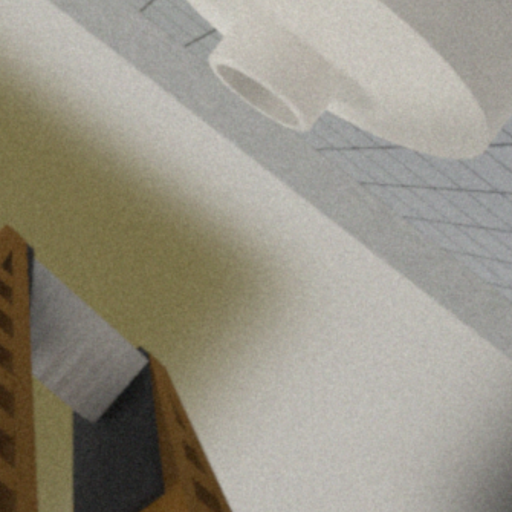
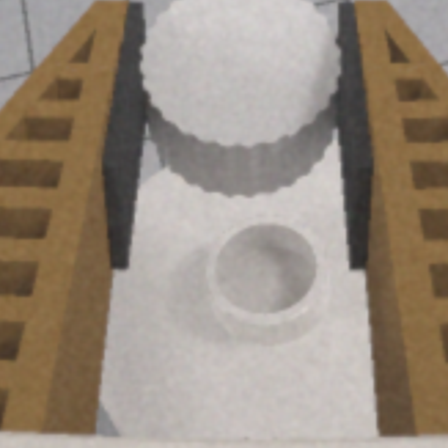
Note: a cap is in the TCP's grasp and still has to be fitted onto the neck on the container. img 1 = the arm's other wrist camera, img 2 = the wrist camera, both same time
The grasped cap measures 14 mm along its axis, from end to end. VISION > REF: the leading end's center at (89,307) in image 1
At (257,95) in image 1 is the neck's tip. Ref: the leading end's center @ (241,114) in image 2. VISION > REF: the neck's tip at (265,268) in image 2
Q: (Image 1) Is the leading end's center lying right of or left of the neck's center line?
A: left

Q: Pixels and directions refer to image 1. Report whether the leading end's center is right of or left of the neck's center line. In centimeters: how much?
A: left, 0.13 cm

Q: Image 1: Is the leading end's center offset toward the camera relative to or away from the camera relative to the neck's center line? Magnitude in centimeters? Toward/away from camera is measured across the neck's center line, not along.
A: away, 0.10 cm

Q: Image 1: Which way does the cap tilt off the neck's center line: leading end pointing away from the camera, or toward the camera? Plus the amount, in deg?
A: away, 3.3 degrees

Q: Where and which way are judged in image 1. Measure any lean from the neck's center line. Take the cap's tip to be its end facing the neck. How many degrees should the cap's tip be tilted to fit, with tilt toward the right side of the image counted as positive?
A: -4.4°
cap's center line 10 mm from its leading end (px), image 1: (49,352)
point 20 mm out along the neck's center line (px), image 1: (187,189)
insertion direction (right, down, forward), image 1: [0.60, -0.80, 0.04]
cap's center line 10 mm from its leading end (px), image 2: (241,75)
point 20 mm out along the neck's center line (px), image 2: (254,211)
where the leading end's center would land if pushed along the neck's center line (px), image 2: (270,260)
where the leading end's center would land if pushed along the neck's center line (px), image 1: (250,91)

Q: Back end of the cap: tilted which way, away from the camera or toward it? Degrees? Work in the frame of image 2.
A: Toward the camera, 2.2°

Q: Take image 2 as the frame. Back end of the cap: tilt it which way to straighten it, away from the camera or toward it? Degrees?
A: Away from the camera, 2.2°
